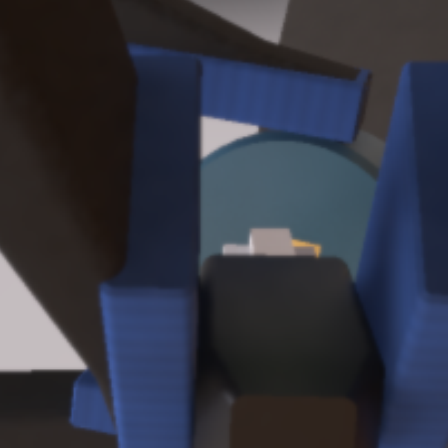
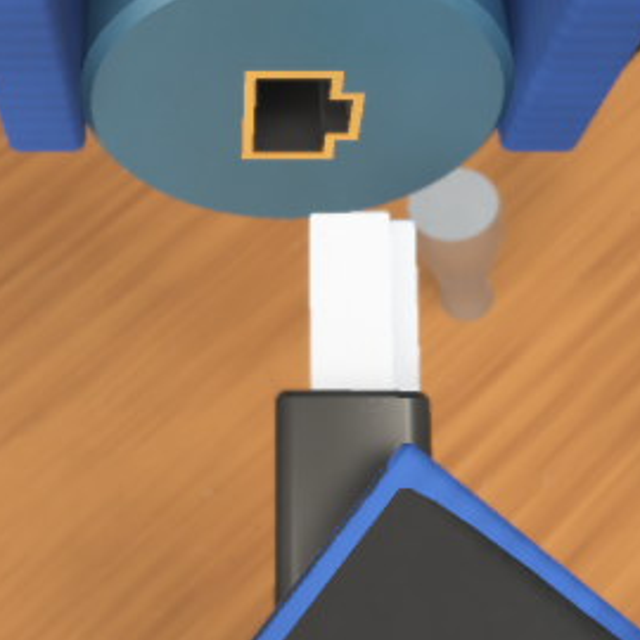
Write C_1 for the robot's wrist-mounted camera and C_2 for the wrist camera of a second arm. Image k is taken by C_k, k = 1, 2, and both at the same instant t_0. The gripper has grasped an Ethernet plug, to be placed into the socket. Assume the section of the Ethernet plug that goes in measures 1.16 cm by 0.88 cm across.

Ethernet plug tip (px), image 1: (267, 269)
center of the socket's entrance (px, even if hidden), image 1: (286, 286)
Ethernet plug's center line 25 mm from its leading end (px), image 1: (277, 332)
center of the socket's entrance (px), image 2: (290, 116)
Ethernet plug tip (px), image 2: (350, 226)
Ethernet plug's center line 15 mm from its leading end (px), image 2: (353, 397)
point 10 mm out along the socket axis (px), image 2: (294, 205)
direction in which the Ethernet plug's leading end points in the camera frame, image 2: [0.02, -0.96, 0.29]
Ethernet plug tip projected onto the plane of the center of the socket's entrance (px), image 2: (342, 116)
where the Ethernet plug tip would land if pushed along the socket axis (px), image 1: (292, 252)

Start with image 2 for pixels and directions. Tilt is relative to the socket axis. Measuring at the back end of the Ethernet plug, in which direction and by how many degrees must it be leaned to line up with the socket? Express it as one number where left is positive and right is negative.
-3°

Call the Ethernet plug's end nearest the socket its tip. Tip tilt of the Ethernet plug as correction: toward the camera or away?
As correction, the tip should be tilted 19° away from the camera.

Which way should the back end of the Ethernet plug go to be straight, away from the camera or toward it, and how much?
Toward the camera, 19 degrees.

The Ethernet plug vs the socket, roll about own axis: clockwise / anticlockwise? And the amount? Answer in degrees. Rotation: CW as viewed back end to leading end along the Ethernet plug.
7° anticlockwise

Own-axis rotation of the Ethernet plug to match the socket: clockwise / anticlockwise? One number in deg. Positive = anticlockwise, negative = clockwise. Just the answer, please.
-7
